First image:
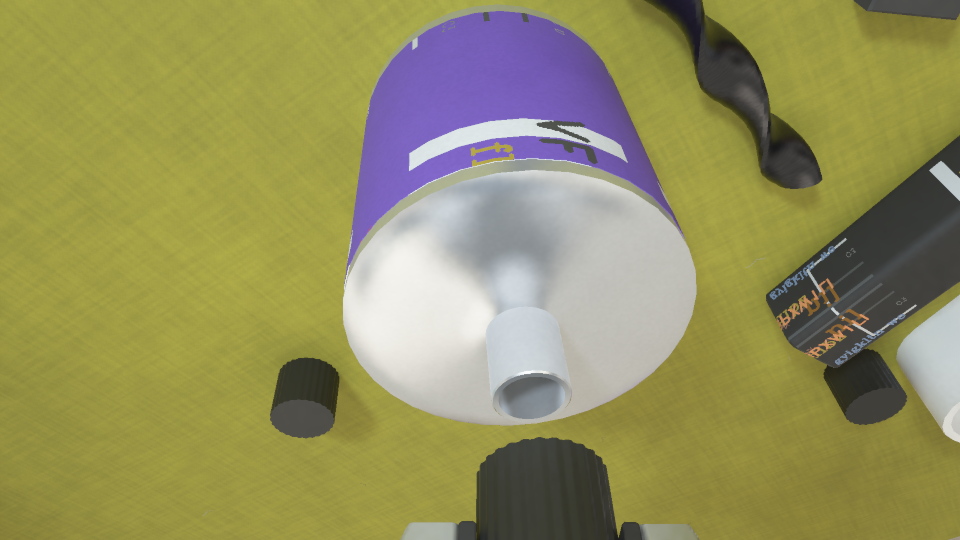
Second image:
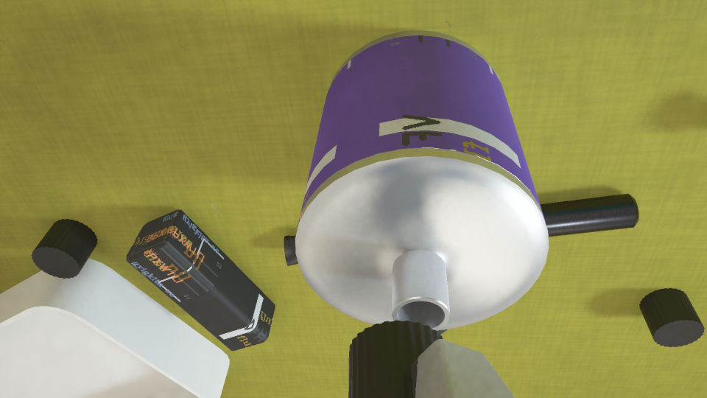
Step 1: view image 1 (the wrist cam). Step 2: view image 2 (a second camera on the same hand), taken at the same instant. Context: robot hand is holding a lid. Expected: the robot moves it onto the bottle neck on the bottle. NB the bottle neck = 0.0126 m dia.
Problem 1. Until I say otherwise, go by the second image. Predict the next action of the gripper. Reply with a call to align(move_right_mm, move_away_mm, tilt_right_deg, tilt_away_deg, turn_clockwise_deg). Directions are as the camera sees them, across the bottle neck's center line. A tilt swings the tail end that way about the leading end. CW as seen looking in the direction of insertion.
align(5.0, 2.5, -4, 2, 0)
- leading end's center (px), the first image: (541, 478)
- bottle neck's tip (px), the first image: (531, 398)
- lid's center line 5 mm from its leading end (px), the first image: (544, 508)
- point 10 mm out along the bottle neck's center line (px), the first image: (539, 454)
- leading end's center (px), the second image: (397, 350)
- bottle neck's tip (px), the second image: (420, 316)
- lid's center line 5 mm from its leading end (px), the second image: (398, 372)
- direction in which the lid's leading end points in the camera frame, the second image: [0.00, -0.62, 0.78]
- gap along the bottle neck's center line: 10.4 mm
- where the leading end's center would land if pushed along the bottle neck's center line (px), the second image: (397, 308)
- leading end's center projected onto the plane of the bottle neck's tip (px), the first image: (533, 420)
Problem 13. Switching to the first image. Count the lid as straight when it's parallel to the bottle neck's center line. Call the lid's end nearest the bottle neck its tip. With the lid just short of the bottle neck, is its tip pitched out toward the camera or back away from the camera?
Back away from the camera
